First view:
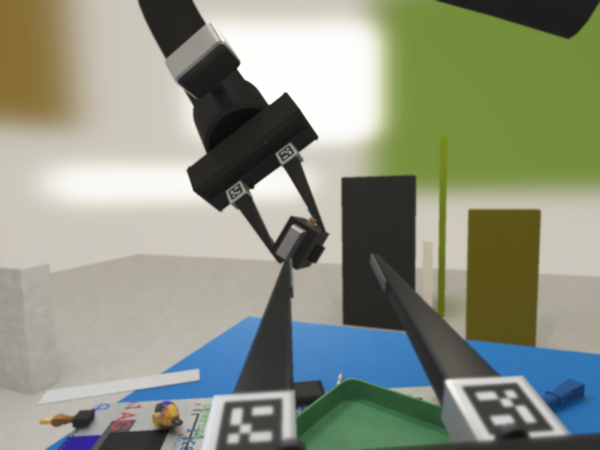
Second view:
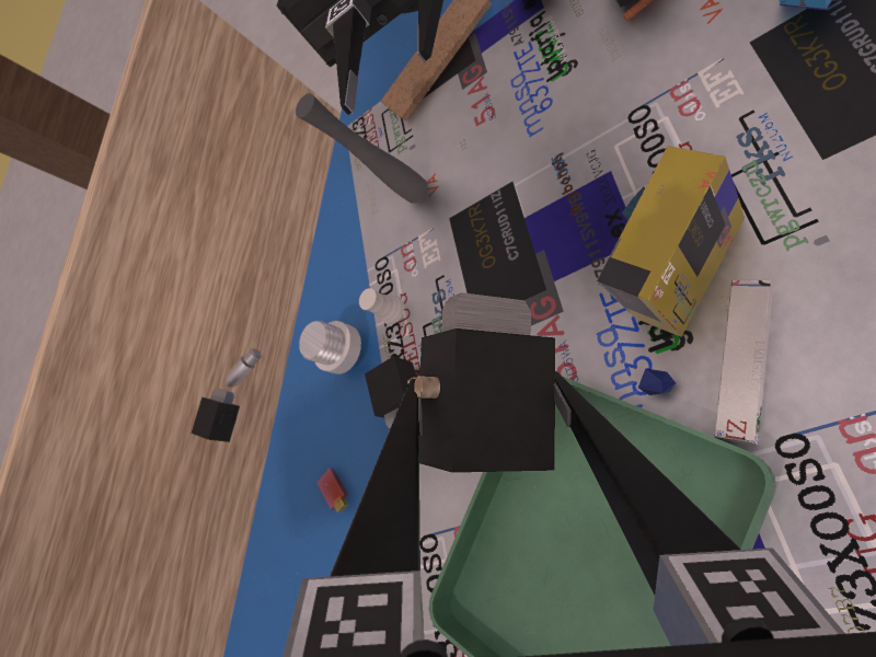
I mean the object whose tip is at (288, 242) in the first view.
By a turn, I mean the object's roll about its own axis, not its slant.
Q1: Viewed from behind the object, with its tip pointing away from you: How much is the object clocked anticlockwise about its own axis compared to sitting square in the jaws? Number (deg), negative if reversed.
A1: -23
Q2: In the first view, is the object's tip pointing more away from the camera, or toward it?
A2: Toward
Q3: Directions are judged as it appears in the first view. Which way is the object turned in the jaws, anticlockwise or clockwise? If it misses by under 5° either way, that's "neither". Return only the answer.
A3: Anticlockwise
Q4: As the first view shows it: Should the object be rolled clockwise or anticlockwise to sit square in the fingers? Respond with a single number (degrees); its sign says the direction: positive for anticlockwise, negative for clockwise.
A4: -23
